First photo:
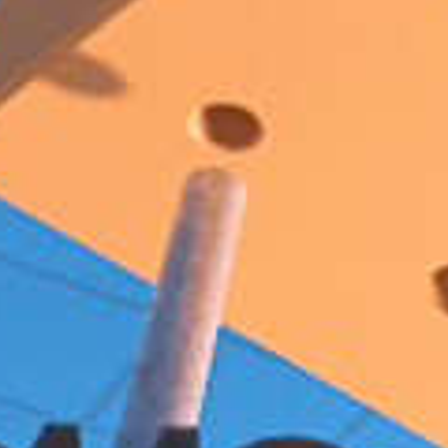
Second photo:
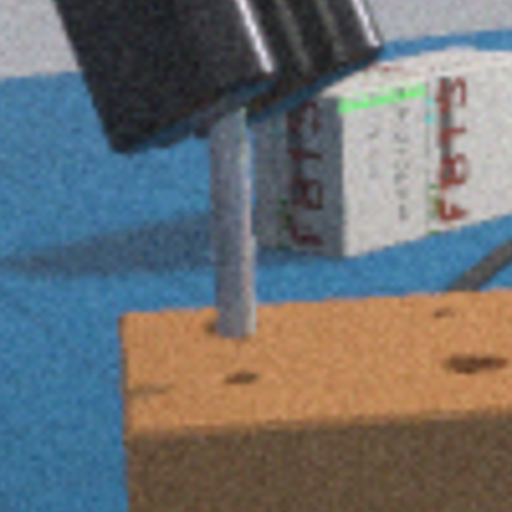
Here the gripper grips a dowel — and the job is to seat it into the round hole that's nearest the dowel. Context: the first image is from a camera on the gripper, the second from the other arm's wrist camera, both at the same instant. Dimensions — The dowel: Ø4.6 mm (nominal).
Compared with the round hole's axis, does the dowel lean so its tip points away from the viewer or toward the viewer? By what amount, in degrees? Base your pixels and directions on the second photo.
0°
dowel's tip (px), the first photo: x=216, y=181
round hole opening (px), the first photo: x=226, y=128
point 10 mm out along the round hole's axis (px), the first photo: x=199, y=239
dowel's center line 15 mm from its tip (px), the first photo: x=170, y=370
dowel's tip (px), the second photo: x=237, y=338
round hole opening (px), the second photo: x=237, y=378
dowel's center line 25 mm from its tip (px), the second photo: x=226, y=123
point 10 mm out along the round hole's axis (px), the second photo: x=233, y=294
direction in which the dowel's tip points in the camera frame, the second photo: [0.06, 0.94, 0.32]
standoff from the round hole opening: 4.8 mm
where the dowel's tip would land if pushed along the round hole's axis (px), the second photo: x=239, y=378
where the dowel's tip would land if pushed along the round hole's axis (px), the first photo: x=228, y=130
